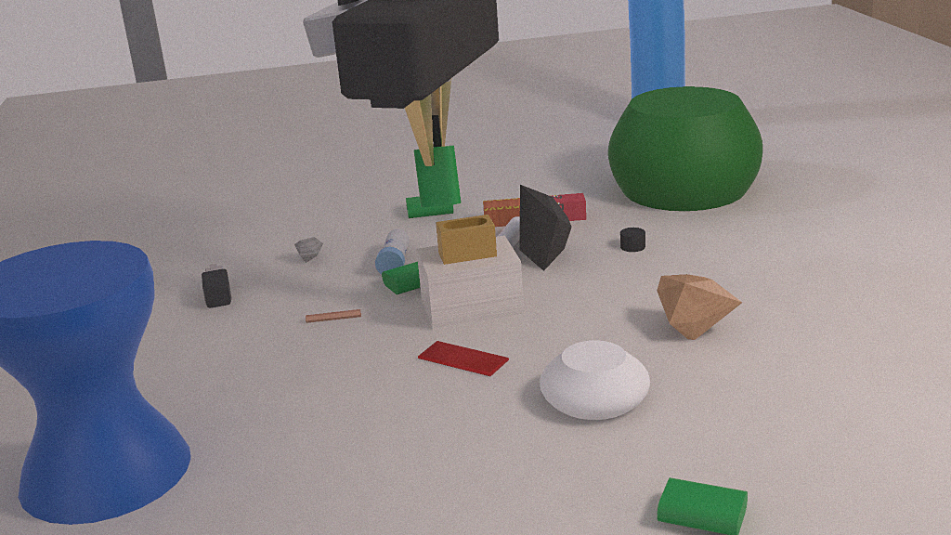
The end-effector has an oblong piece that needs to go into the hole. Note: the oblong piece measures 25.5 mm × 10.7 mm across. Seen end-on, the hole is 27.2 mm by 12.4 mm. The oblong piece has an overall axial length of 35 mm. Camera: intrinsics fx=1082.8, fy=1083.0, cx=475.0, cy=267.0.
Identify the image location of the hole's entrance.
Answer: (465, 223)
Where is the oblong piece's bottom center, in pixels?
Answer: (441, 205)
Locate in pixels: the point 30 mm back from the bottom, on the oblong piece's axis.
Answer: (434, 155)
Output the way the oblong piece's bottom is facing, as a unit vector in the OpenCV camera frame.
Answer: [0.12, 0.98, 0.14]
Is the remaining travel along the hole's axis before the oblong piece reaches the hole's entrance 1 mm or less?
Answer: no
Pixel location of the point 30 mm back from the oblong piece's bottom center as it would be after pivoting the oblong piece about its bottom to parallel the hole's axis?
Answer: (436, 157)
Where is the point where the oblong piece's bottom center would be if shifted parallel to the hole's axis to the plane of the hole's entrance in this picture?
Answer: (443, 226)
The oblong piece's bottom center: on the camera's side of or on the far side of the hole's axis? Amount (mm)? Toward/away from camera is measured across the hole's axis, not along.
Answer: camera's side, 2.4 mm
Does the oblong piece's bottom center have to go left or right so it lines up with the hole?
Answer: right
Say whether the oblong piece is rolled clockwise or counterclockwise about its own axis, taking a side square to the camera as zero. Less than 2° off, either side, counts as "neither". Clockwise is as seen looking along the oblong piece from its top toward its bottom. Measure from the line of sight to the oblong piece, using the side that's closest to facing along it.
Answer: clockwise
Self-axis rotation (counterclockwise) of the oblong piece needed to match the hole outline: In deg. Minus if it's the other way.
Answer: 31.4
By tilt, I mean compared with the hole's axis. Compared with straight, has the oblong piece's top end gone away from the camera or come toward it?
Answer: Away
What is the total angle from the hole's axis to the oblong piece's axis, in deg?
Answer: 16.5°
